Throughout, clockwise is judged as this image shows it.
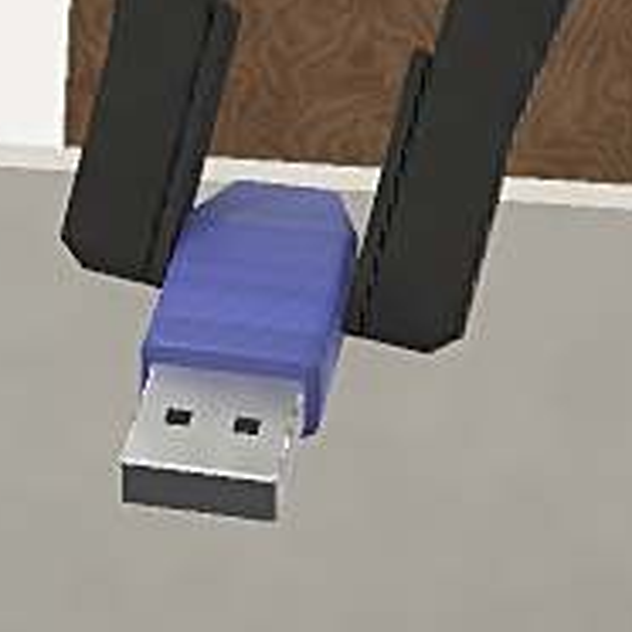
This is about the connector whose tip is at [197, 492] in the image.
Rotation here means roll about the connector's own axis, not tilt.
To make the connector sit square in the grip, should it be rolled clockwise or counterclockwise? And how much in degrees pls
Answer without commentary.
7° clockwise
